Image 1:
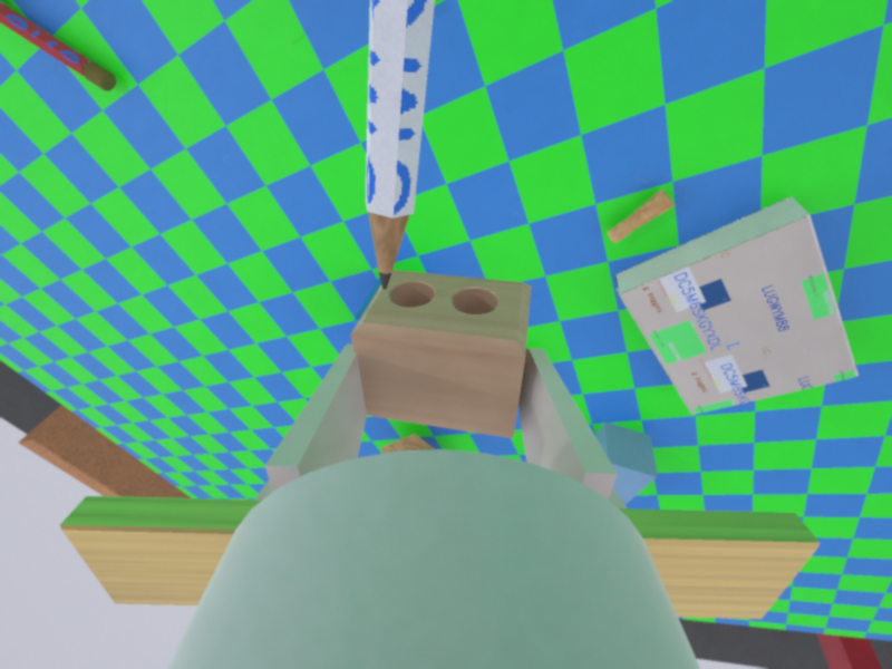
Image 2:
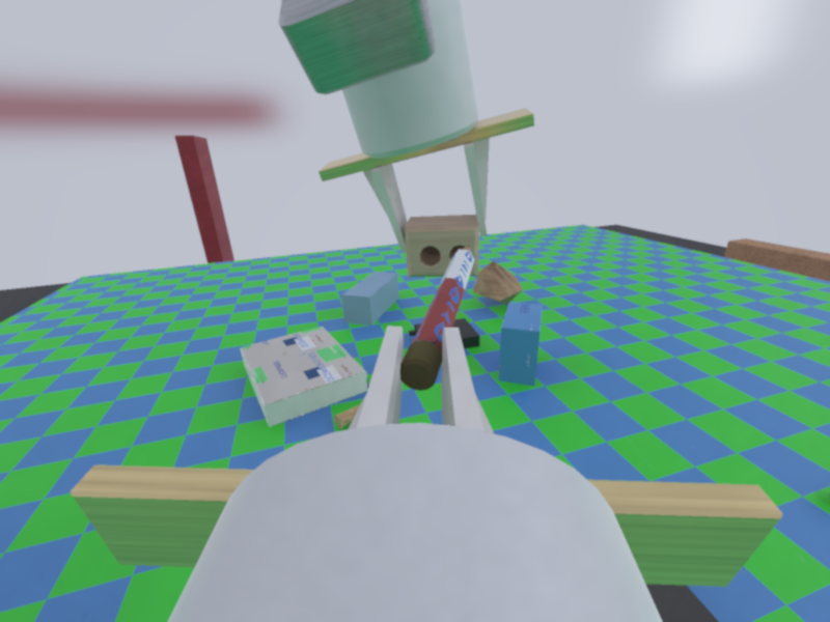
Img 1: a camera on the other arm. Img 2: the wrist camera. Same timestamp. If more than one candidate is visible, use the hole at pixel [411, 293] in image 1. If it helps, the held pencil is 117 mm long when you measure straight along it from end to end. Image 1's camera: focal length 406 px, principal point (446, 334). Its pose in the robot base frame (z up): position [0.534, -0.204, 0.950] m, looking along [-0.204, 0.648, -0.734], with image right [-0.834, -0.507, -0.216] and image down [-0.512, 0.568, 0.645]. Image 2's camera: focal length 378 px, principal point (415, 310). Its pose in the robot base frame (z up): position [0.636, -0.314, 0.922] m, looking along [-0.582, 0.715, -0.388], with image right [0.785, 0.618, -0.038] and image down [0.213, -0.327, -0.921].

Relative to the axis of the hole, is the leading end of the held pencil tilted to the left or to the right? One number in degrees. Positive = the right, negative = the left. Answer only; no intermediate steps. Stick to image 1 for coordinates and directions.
-9.1
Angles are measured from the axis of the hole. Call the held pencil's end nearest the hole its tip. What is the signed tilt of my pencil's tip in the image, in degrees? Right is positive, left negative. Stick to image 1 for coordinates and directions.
-9.1°
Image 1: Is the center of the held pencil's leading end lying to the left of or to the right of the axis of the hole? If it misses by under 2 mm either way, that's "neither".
Left
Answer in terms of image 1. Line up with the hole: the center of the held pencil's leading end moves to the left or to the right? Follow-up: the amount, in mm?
Right, 7 mm
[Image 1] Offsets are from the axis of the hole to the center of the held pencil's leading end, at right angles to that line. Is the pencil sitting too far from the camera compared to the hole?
No
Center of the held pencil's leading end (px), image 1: (384, 288)
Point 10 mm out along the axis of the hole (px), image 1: (409, 259)
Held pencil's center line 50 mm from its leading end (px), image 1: (399, 35)
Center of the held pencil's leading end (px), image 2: (468, 246)
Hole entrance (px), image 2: (459, 255)
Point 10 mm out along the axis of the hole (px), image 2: (459, 261)
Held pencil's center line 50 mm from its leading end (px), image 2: (454, 282)
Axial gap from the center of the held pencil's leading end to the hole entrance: 5 mm
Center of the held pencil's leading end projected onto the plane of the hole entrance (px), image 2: (468, 243)
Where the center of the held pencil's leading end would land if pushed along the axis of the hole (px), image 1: (386, 306)
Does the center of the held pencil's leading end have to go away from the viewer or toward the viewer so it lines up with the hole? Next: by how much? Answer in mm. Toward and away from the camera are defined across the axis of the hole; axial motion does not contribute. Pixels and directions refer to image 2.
Away, 6 mm
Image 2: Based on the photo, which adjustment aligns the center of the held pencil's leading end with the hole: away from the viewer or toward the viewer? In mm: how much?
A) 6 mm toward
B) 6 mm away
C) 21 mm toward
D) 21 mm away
B
